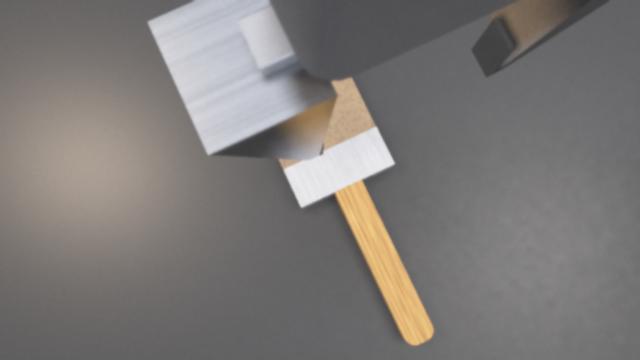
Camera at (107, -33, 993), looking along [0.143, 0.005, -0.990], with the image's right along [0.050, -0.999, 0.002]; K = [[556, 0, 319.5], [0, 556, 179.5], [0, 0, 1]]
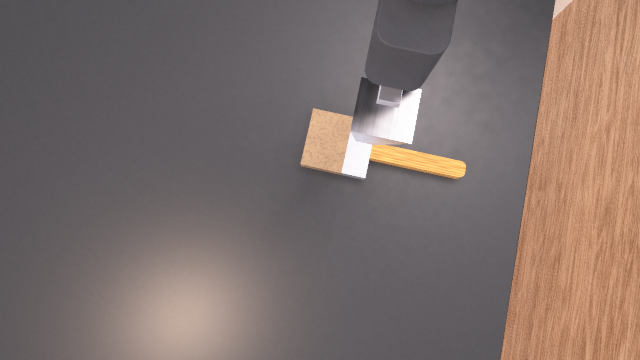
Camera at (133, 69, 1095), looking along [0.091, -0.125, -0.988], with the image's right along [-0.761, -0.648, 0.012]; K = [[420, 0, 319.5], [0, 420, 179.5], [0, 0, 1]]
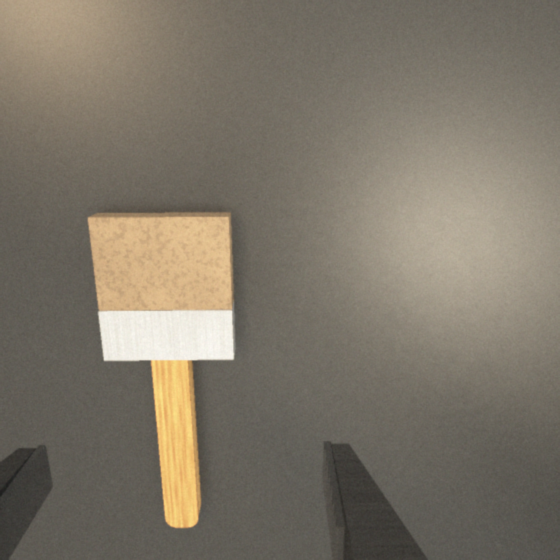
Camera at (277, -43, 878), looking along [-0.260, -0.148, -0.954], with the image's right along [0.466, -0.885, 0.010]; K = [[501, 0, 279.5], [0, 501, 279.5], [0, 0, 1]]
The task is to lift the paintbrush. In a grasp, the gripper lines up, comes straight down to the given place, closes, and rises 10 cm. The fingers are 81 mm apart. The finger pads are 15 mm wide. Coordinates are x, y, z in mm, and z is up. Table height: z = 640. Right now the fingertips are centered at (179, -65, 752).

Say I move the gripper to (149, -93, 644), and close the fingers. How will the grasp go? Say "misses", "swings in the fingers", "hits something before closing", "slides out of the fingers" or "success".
hits something before closing
